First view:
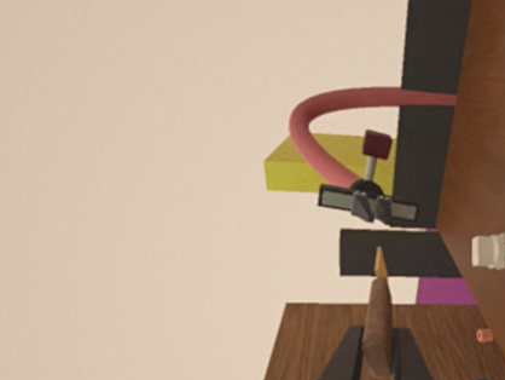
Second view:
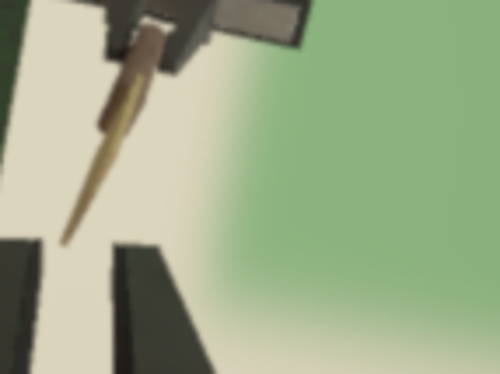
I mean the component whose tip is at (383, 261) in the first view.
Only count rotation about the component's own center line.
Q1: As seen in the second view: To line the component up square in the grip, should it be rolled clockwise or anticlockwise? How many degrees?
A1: Anticlockwise, 16°
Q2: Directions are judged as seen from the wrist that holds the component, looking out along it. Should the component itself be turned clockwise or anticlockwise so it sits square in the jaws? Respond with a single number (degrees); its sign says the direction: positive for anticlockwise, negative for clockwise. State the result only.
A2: -16
